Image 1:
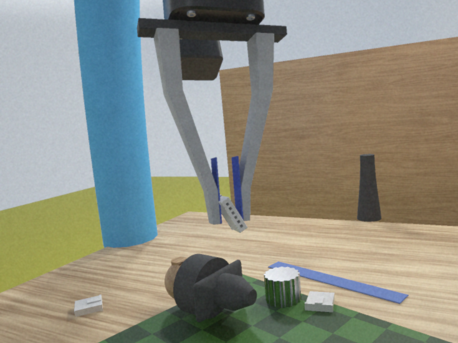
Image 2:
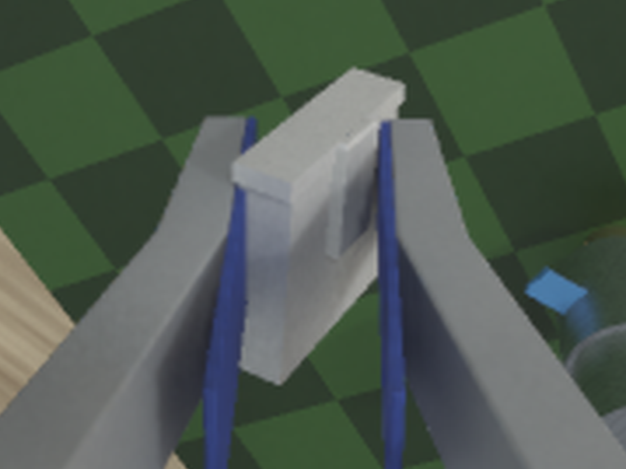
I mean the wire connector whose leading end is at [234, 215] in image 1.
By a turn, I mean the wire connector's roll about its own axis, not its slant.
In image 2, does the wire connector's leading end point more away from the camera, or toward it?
away

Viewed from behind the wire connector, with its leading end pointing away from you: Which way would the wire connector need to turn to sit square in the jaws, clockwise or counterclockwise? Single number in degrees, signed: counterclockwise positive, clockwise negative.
+28

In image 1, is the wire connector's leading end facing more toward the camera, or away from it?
toward
